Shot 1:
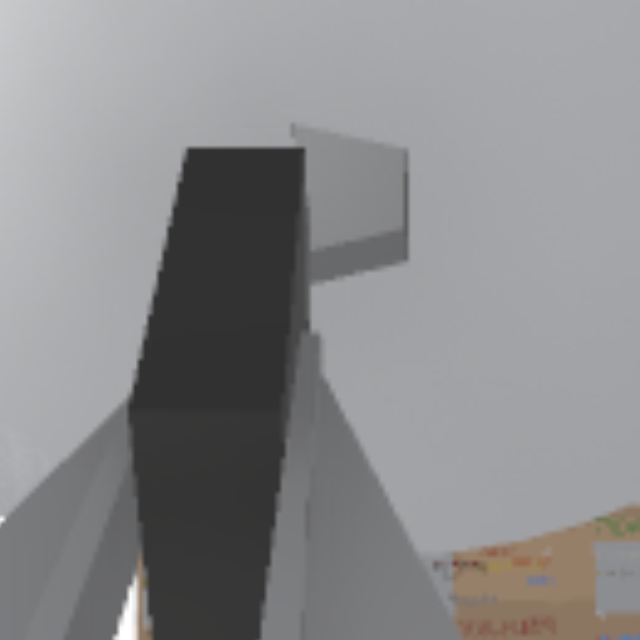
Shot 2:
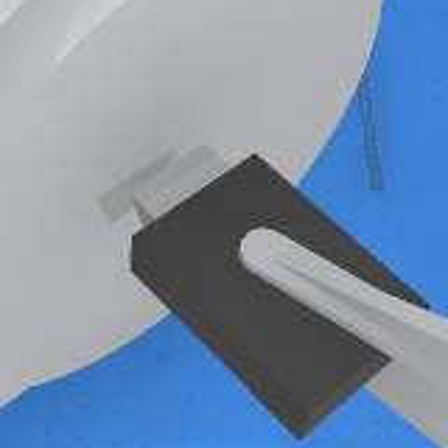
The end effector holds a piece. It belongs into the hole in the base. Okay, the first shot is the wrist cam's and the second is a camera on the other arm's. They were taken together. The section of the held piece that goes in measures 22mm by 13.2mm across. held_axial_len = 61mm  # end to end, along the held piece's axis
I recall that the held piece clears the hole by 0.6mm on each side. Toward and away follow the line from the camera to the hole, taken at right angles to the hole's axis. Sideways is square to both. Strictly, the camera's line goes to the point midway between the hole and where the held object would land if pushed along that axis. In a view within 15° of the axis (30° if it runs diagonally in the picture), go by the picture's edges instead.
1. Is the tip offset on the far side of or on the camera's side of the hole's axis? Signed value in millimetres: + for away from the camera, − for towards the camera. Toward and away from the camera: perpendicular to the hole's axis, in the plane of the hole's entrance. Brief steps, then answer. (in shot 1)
Shot 1: tip at x=256, y=246, hole at x=352, y=207
Shot 2: tip at x=165, y=185, hole at x=136, y=190
Let g be the gap along the axis, d the offset away from shot 1's camera, and s the offset to the right in shot 1
s ≈ -12.0 mm
In shot 1 it looks 4.2 mm out along the axis: 0.46 g + 0.88 d + 0.06 s = 4.2
In shot 2 it looks 3.7 mm out along the axis: 0.9 g - 0.21 d + 0.38 s = 3.7
Solving: g = 9.3 mm, d = 0.7 mm
Answer: 0.7

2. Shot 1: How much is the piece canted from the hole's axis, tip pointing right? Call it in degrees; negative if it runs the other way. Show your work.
Tip at x=256, y=246
50 mm back along its center line: x=225, y=497
If it were straight, that would be at x=241, y=497
The difference has a component of 16.2 px left
At about 10.36 px/mm, that's 16.2 / 10.36 = 1.6 mm
Its back end leans asin(1.6 / 50) = 2° that way, so its tip points right
Answer: 2
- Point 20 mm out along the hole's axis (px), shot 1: x=355, y=286
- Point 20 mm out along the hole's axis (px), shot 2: x=193, y=246
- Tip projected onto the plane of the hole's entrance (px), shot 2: x=138, y=158
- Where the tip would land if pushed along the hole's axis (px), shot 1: x=258, y=210

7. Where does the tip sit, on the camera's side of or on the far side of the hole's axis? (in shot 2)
Camera's side

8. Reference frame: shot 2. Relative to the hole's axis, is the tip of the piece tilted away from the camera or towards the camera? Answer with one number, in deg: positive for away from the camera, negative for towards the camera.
2

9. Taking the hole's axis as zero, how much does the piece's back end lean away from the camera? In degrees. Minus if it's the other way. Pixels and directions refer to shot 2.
-2
